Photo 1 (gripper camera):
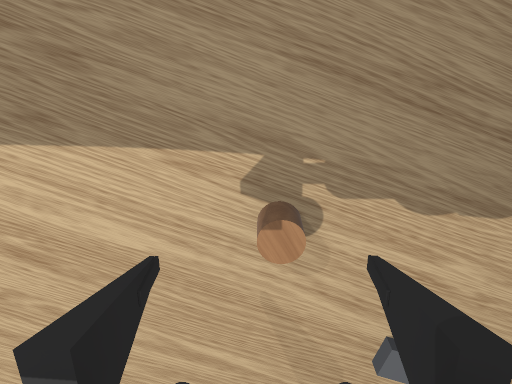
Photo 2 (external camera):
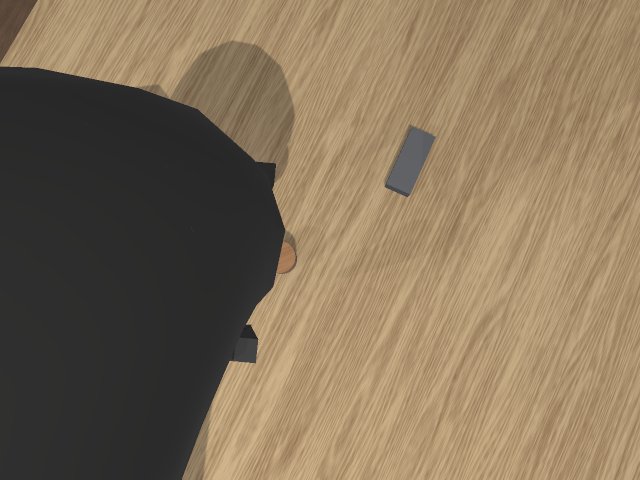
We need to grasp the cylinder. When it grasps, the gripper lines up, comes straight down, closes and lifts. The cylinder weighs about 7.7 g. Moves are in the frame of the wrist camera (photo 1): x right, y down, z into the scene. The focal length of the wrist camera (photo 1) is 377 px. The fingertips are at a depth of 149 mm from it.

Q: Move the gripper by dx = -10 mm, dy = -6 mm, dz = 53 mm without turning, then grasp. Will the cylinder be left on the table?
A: No.

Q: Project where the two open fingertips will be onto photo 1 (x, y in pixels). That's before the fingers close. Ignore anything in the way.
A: [166, 233] and [319, 232]
